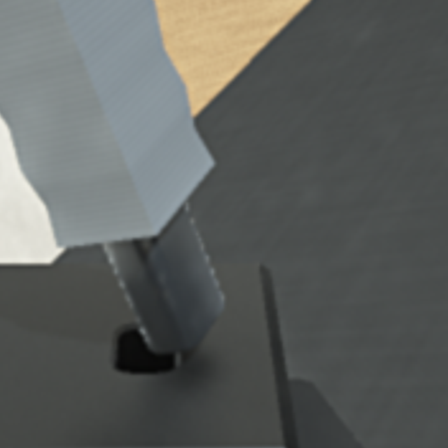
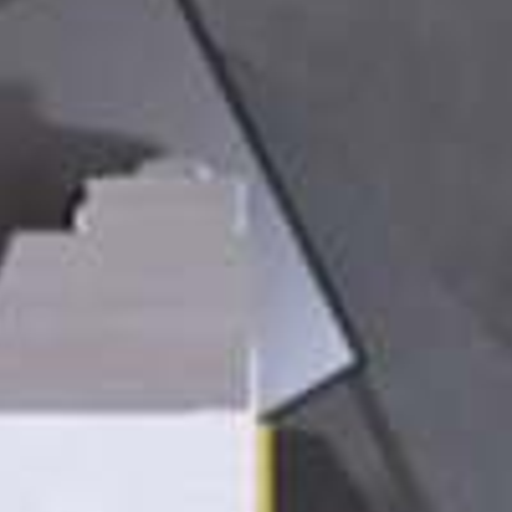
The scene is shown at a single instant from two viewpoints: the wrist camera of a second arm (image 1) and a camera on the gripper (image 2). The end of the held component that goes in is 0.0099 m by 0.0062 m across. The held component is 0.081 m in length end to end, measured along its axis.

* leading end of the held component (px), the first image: [188, 326]
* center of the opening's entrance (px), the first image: [146, 347]
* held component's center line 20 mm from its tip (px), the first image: [116, 156]
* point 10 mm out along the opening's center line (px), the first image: [144, 262]
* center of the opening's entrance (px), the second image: [120, 244]
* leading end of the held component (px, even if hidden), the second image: [174, 217]
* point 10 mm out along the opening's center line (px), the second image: [151, 257]
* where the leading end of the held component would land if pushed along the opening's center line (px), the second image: [166, 215]
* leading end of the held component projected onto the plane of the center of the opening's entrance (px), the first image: [188, 346]
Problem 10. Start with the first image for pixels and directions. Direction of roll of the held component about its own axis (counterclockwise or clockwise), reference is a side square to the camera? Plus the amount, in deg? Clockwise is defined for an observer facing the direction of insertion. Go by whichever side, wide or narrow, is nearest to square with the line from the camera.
36° clockwise
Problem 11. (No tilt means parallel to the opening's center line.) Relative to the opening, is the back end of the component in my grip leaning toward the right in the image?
No
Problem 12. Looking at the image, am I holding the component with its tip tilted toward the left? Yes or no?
No
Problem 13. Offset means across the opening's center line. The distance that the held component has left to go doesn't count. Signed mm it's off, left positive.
-4.6 mm
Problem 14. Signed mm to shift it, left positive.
4.6 mm
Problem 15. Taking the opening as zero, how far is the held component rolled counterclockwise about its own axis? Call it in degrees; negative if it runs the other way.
-25
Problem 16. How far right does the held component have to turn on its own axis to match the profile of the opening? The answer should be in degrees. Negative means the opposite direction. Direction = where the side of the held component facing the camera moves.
+25
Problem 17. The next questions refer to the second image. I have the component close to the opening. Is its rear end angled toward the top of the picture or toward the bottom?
Bottom
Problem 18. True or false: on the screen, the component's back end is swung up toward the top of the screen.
False
